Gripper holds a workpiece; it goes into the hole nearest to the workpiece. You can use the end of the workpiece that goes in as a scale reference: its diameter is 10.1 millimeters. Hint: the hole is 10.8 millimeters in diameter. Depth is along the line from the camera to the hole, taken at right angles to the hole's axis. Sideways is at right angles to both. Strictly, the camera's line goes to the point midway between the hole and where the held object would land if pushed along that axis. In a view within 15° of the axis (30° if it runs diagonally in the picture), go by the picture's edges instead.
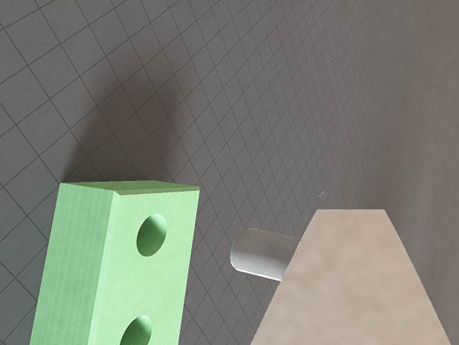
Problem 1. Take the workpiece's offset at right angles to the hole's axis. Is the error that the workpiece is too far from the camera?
Yes
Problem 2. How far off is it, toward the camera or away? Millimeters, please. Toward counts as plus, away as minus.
-1.3 mm
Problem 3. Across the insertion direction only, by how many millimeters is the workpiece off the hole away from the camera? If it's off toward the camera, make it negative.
+1.3 mm
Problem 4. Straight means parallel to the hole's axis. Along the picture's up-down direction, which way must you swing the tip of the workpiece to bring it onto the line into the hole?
Downward
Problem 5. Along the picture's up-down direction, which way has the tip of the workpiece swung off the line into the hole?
Upward
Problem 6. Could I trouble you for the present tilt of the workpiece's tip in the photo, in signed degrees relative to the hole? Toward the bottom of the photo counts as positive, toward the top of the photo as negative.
-2°
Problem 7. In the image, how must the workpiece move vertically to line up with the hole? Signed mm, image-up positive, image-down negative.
-0.7 mm
